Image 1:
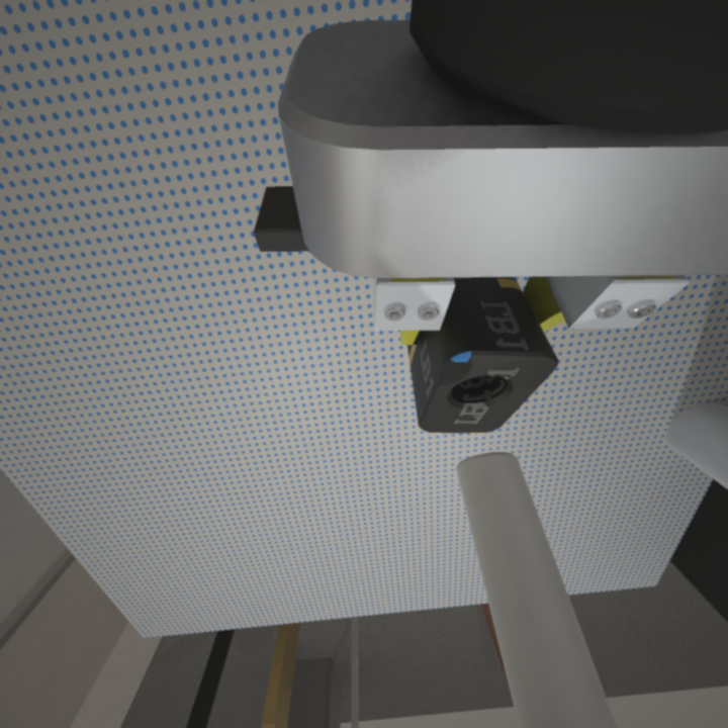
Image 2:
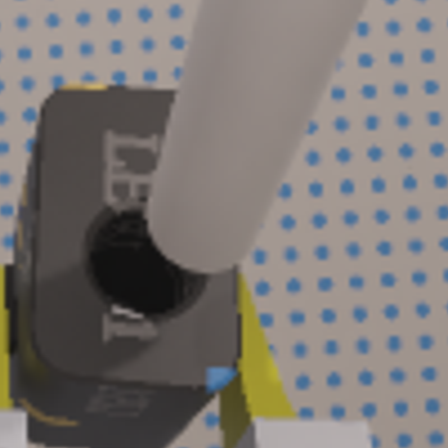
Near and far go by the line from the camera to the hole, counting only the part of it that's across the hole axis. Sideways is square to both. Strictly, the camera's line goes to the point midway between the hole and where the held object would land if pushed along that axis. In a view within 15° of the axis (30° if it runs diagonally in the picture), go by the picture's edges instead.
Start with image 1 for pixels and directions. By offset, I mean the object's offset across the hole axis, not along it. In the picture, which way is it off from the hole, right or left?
left

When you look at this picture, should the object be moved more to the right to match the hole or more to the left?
right

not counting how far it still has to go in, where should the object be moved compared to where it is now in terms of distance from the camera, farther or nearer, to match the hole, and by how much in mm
farther, 3.0 mm

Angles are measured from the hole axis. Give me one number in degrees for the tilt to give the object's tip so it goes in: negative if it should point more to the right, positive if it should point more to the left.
-2°

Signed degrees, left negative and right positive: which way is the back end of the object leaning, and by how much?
+2°

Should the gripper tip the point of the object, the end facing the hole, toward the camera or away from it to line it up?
Away from it

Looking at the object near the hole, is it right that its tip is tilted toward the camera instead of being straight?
Yes

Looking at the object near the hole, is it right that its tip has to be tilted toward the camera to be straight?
No
